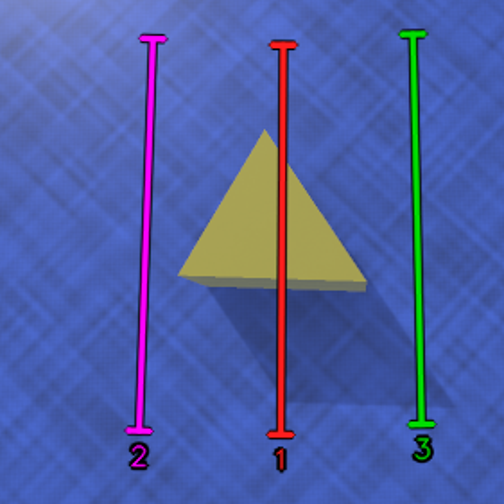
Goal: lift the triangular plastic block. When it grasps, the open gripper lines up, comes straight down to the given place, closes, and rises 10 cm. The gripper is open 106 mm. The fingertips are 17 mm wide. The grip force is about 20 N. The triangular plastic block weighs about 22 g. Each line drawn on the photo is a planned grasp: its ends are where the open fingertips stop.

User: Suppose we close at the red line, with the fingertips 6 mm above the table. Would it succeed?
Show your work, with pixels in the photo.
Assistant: Open fingertips: (283, 45) and (280, 434)
Way in: clear.
The fingers overlap it by 26 mm from their tips.
Width at the pads: 35 mm
Once gripped, the pads press on it head-on.
Weight: about 22 g
Center of mass: (277, 237), 6 mm horizontally from the middle of where it's gripped
The pads can hold that.
Answer: Yes.
